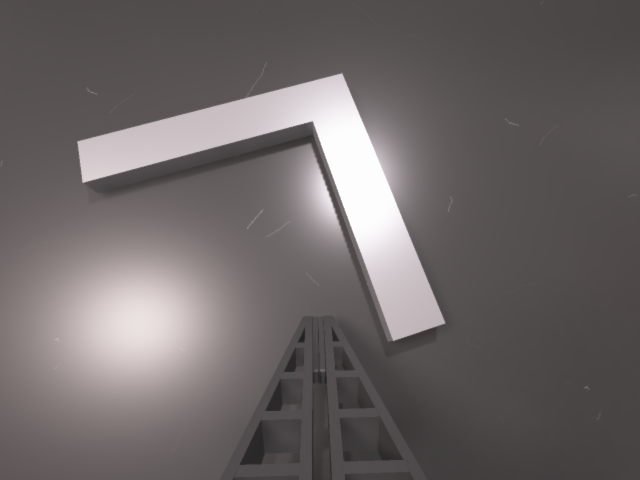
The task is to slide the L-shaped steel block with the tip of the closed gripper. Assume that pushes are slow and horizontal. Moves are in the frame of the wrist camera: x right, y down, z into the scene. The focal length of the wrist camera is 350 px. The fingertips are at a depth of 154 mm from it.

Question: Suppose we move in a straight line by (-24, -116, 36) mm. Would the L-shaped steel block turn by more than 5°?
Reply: No

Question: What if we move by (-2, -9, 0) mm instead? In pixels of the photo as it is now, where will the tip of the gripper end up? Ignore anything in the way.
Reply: (312, 301)
